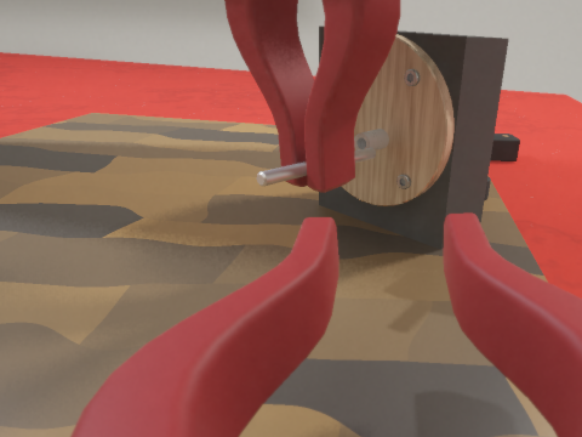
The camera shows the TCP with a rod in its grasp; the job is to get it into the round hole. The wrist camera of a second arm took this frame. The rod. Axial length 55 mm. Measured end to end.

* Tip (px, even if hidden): [372, 152]
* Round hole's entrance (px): [361, 143]
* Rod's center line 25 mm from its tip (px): [328, 163]
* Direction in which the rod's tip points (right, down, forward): [0.57, -0.24, 0.78]
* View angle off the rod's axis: 38 degrees
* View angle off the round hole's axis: 41 degrees
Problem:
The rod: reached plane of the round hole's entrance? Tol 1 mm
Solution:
Yes
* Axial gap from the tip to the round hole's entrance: 0.3 mm
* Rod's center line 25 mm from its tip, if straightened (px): [327, 165]
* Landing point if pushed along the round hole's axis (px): [372, 152]
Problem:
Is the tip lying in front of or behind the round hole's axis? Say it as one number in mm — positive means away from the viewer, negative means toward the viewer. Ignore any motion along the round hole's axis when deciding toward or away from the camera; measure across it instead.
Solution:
-4.3
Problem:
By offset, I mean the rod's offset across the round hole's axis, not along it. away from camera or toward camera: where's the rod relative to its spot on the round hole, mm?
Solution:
toward camera, 4.3 mm
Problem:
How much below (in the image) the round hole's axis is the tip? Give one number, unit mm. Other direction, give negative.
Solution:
4.5
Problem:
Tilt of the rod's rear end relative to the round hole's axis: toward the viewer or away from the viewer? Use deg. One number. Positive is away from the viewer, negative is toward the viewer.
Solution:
-2
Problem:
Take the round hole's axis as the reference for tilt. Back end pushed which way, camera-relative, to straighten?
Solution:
Away from the camera.
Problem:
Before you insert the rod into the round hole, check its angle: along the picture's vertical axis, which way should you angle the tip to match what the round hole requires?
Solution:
Up
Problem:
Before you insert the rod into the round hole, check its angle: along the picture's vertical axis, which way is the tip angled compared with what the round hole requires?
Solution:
Down
